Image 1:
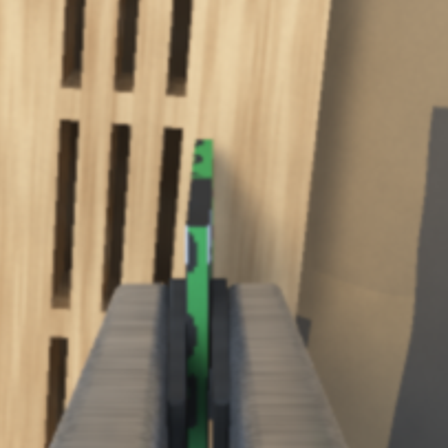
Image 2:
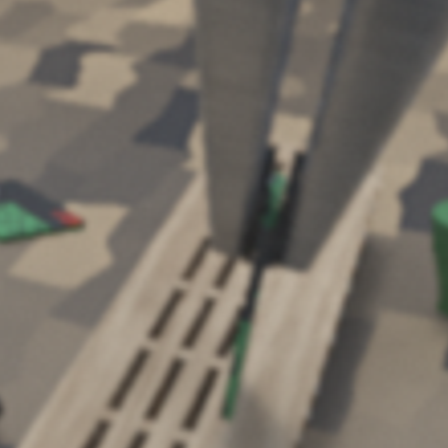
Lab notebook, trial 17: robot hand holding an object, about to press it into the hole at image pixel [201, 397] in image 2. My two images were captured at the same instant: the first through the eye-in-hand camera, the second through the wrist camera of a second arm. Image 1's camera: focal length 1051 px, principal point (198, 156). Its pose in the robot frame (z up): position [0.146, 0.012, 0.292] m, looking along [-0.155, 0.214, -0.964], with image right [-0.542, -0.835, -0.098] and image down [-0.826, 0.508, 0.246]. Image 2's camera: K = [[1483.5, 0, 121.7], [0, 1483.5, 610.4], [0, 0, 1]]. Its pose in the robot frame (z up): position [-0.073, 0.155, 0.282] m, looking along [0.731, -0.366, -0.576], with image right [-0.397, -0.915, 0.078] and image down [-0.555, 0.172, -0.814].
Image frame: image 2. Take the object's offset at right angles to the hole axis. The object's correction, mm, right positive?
-5 mm

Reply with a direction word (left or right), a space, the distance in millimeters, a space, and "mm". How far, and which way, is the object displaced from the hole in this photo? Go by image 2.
right 5 mm

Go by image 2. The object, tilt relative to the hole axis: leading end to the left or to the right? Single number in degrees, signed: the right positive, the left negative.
1

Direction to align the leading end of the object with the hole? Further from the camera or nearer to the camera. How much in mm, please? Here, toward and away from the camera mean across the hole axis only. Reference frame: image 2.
0 mm

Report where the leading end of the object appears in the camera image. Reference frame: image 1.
(204, 236)

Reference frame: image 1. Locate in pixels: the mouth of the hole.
(166, 224)

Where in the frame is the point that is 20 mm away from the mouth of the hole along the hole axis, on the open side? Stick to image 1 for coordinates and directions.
(160, 285)

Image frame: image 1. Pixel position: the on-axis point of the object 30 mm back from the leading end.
(198, 343)

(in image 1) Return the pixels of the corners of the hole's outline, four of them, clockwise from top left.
(163, 126), (183, 128), (169, 316), (149, 315)

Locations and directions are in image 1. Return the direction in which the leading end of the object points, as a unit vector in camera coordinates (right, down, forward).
[0.02, -0.25, 0.97]

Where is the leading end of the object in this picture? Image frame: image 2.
(233, 386)

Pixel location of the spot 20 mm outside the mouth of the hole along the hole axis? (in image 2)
(227, 286)

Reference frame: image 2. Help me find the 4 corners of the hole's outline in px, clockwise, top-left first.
(208, 365), (222, 369), (193, 432), (179, 428)

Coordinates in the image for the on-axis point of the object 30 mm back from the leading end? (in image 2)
(271, 212)

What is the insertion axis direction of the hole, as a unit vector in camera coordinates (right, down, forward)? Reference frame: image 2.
[-0.17, 0.79, 0.59]

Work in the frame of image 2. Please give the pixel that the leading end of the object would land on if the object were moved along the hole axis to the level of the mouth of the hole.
(228, 405)

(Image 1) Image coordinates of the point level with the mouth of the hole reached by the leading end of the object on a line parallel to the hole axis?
(204, 227)
